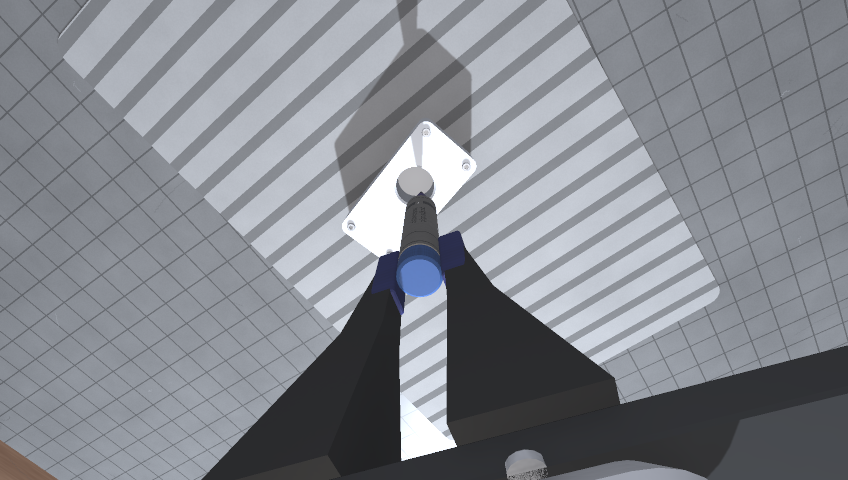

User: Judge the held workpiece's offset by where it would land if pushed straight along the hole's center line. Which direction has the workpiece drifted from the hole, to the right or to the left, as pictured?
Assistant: It has drifted to the right.
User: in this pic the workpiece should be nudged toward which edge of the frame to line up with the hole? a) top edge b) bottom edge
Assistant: a
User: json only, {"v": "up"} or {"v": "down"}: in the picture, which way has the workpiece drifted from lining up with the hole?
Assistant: {"v": "down"}
